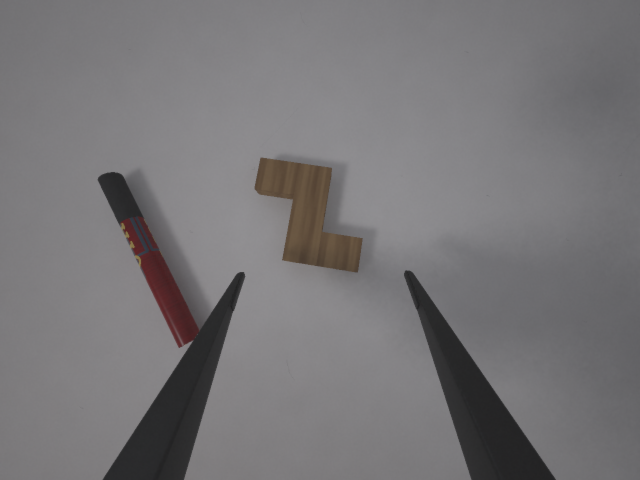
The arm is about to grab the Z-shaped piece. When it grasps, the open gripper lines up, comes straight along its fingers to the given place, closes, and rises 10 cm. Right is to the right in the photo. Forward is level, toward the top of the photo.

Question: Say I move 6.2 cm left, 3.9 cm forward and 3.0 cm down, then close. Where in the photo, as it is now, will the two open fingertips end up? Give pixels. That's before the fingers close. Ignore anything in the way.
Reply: (176, 220) and (305, 219)

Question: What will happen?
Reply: A finger hits the Z-shaped piece on the way in.
